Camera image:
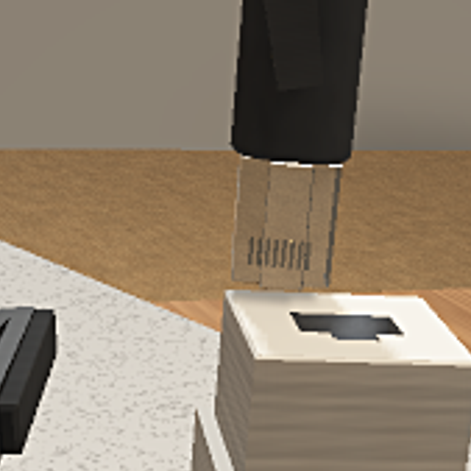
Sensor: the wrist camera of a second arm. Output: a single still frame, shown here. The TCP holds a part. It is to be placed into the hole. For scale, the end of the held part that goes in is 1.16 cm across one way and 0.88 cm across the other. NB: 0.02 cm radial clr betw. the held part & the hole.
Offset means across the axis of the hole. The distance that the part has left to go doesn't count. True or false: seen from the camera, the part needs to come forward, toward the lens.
True

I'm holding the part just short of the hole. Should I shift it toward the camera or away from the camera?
I should shift it toward the camera.

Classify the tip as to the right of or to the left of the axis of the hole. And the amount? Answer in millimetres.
left, 8.4 mm

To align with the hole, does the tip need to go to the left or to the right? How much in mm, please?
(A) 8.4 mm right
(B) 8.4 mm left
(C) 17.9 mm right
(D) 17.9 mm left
A

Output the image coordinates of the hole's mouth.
(346, 323)

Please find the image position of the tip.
(279, 278)

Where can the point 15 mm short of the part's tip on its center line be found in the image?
(290, 154)

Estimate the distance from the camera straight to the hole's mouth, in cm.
16.6 cm

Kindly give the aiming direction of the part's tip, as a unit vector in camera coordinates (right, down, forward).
[-0.09, 0.95, 0.29]

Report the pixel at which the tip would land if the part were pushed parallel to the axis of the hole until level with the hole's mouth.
(277, 291)

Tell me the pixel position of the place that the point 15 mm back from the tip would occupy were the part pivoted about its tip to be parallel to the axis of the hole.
(291, 155)

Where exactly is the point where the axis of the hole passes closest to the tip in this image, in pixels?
(348, 310)
